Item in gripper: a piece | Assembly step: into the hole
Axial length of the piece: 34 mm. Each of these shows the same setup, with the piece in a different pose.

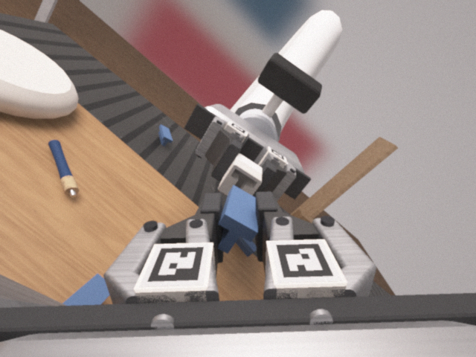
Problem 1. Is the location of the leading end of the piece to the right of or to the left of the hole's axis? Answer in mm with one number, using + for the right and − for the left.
1.8

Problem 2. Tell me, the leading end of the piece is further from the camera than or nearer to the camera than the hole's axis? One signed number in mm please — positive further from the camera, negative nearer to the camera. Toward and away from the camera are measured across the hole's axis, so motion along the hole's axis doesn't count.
3.2

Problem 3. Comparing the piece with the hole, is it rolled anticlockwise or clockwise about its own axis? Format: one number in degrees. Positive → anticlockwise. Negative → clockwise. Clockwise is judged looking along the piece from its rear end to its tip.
2

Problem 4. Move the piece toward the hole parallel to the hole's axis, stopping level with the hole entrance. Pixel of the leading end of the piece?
[241, 191]

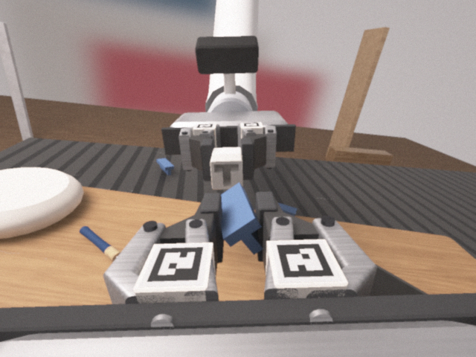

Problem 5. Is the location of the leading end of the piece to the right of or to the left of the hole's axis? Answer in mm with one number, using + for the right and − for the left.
5.2

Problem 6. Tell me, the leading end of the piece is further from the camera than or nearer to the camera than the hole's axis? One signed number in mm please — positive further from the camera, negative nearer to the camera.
2.3

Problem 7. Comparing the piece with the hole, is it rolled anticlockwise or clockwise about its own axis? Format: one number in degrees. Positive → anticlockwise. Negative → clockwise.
32

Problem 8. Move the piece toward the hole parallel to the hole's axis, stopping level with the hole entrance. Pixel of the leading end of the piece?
[235, 179]

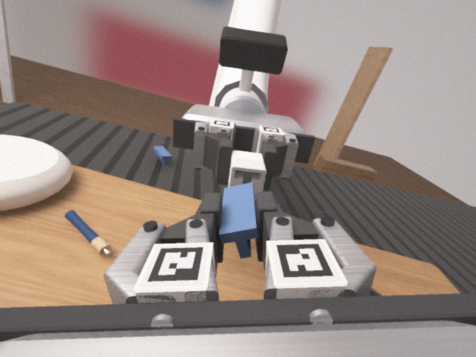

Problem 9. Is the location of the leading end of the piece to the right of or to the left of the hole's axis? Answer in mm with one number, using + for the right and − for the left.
-3.1

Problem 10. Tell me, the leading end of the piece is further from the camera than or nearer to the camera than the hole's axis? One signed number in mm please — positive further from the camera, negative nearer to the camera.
1.2

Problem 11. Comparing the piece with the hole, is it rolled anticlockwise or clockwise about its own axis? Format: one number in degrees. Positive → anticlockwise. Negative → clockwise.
21

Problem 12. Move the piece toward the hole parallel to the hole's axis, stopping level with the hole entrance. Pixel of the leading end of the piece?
[241, 185]

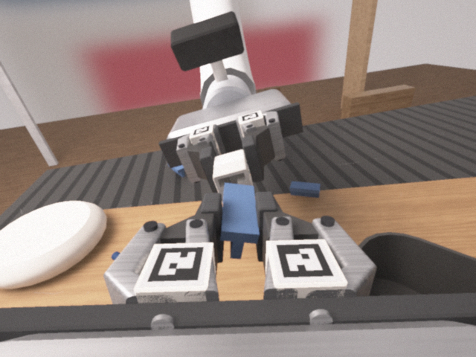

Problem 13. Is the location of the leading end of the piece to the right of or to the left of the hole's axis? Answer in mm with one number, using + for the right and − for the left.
1.3

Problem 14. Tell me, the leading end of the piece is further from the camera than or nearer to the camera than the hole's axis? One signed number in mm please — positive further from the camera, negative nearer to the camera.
-1.5

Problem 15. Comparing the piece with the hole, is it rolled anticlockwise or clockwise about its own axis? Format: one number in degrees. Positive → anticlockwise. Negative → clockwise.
-23

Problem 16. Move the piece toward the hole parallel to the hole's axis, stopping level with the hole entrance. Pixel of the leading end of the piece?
[236, 184]

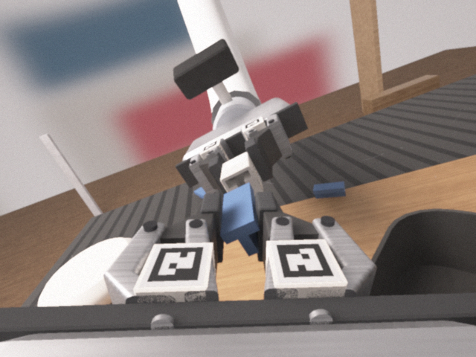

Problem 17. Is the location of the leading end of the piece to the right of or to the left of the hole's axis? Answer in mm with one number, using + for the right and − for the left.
0.0

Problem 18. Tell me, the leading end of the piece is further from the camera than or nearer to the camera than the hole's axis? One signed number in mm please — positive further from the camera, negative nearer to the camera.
0.1

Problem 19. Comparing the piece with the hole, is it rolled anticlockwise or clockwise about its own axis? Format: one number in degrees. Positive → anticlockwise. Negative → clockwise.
0

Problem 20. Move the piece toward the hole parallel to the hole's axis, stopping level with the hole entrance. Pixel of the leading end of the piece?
[242, 186]

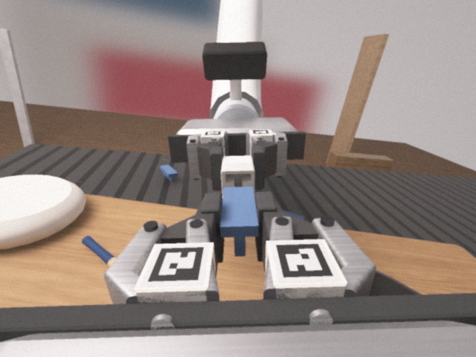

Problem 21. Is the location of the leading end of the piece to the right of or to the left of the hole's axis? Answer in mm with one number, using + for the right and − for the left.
0.0

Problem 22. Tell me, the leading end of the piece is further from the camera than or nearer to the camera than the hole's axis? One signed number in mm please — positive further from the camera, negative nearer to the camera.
0.0

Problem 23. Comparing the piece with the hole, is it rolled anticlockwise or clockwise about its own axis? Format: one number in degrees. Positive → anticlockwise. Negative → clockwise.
0

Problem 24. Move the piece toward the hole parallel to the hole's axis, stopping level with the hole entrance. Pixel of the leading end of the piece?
[238, 185]

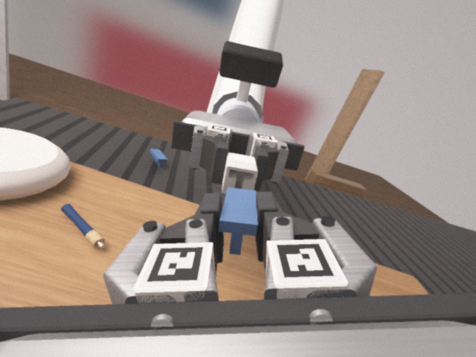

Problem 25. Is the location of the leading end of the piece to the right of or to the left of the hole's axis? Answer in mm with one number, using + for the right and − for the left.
0.0

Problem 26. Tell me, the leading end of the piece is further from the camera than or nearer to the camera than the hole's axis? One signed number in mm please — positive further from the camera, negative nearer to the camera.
0.0

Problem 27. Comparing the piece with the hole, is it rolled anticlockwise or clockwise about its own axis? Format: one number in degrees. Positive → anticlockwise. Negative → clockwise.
5

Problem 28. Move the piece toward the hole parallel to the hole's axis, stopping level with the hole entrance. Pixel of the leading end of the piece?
[239, 182]

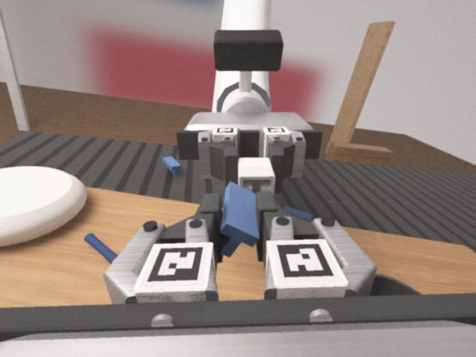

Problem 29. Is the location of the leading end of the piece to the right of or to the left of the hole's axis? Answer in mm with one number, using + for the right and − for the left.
-10.9

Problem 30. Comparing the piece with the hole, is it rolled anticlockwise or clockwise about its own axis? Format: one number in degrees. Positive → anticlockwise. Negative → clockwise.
-30

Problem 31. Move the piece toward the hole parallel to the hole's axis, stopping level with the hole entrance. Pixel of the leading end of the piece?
[236, 192]
